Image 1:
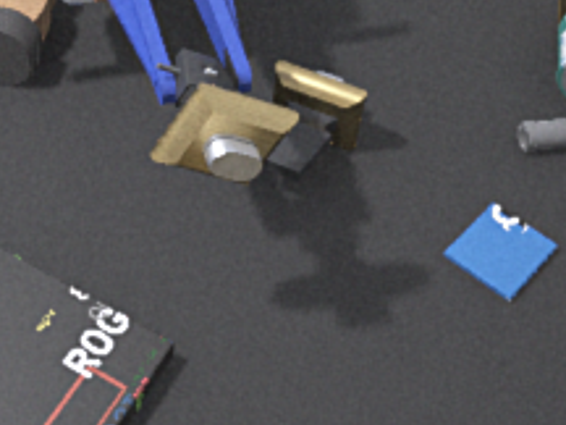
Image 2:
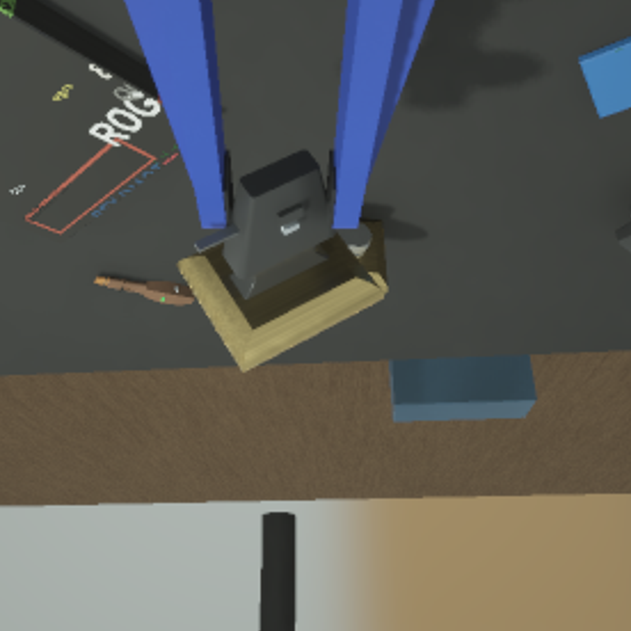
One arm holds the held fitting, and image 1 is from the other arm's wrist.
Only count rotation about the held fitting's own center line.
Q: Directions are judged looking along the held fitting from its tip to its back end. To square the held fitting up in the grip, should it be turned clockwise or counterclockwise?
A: Counterclockwise
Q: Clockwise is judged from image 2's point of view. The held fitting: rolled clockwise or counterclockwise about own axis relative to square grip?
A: Counterclockwise
